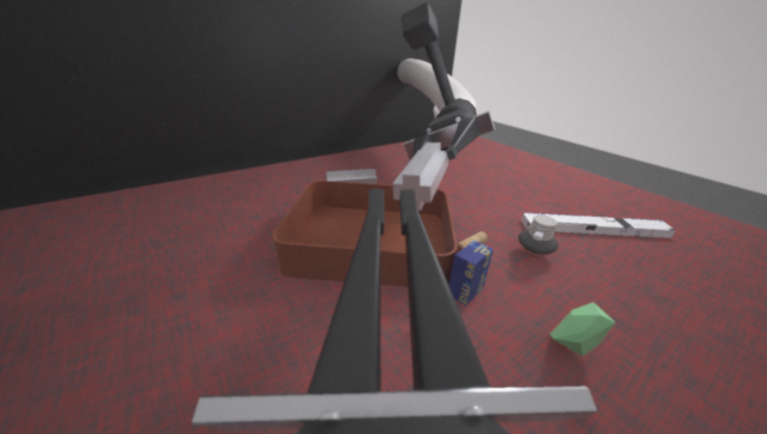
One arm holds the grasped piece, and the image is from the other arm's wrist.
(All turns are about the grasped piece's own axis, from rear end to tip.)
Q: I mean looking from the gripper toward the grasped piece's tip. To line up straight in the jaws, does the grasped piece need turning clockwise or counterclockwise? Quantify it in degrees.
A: Clockwise, 22°
